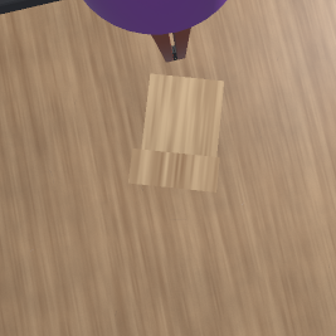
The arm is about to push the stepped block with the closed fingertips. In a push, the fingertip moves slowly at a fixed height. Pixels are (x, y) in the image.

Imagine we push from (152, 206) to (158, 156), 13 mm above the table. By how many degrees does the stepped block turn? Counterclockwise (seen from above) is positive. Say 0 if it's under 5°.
-20
